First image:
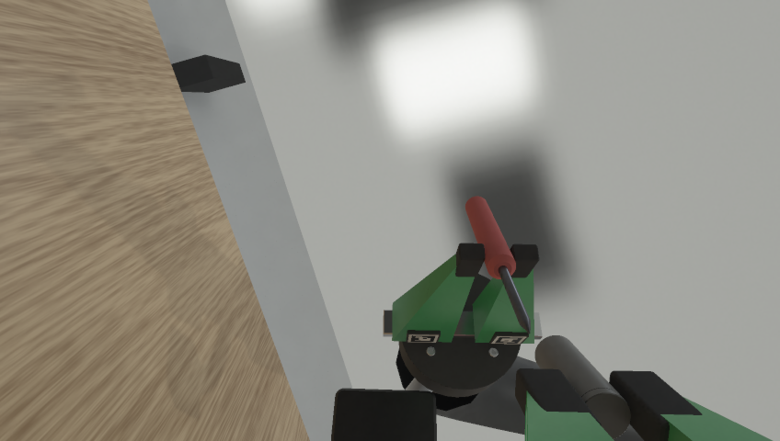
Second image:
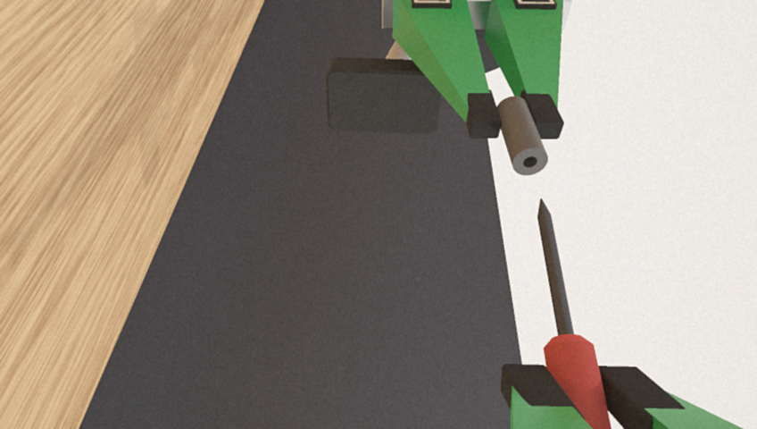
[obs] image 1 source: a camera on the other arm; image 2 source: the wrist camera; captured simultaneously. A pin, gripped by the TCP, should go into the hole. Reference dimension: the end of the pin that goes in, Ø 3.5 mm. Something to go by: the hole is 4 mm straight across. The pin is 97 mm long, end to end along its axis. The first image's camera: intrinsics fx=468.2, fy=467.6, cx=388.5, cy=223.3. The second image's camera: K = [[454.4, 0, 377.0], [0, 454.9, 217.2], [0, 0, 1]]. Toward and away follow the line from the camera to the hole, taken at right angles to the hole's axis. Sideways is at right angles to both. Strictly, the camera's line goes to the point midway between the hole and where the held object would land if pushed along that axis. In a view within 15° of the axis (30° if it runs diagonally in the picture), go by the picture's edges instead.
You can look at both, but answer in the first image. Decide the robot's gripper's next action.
Tilt the pin's rear end 9.6° left and 12.7° away from the camera, pivoting on its tip. Shift the pin 1.9 mm right. Then slide it straight in.
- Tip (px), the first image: (529,333)
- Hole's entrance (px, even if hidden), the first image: (554,354)
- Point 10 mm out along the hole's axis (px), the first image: (542,338)
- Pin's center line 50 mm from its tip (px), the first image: (495,251)
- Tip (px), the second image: (541,198)
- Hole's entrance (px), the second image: (530,162)
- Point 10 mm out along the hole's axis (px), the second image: (538,184)
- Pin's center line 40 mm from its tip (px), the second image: (569,355)
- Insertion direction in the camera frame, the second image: [0.01, -0.71, 0.71]
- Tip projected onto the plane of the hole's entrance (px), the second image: (526,158)
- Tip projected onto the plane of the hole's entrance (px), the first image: (548,359)
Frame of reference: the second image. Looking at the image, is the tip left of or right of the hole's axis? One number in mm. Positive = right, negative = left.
-0.6
